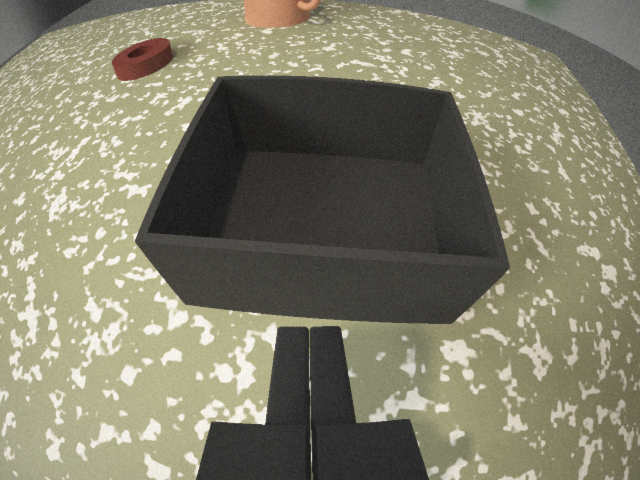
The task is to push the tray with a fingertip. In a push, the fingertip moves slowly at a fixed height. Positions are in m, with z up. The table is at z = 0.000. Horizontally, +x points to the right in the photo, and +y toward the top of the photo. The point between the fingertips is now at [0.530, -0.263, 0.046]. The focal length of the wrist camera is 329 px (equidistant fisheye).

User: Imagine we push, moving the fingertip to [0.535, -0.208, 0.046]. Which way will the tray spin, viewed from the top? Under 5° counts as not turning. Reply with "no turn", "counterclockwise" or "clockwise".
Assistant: no turn

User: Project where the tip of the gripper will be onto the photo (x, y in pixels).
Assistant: [324, 210]

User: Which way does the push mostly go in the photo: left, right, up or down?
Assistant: up

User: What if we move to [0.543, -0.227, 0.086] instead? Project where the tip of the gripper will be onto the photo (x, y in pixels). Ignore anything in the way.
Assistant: [360, 175]

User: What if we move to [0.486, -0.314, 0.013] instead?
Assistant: [197, 478]

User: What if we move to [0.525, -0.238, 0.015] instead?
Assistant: [298, 309]

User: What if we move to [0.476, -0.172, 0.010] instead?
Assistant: [216, 198]

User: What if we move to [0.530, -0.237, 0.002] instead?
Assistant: [310, 316]
